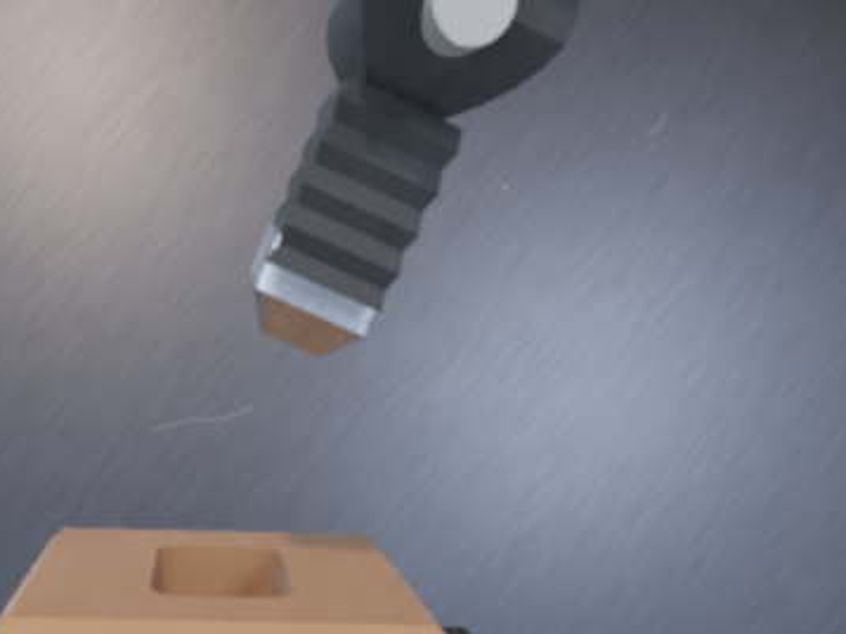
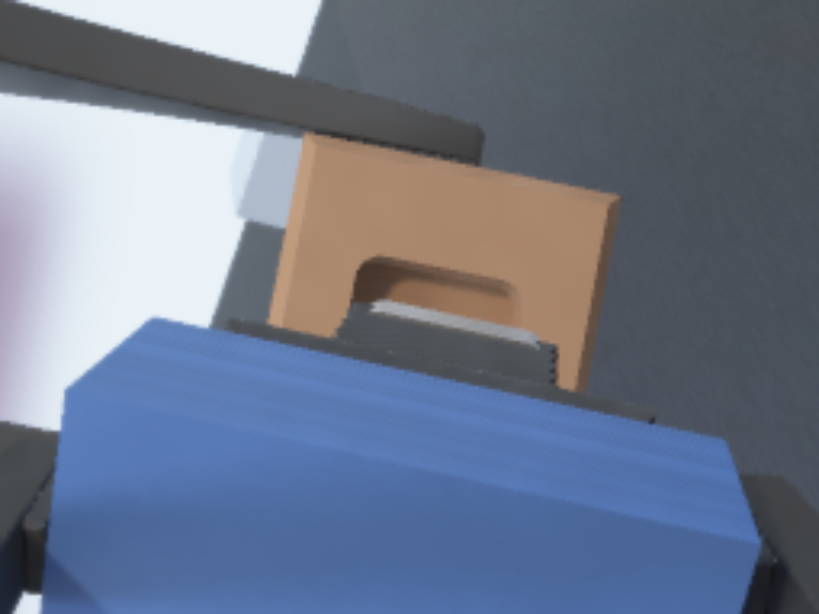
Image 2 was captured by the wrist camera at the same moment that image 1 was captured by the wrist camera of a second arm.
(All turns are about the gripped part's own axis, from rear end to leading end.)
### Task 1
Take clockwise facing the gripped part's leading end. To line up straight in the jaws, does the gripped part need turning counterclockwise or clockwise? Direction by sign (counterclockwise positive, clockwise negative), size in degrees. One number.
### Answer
-8
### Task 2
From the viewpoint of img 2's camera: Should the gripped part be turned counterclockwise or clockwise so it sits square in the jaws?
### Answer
counterclockwise
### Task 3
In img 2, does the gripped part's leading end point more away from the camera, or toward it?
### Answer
away
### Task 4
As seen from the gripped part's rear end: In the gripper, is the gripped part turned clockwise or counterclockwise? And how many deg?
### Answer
8° clockwise
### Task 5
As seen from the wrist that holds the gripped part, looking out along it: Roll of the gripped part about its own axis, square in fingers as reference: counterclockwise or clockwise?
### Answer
clockwise
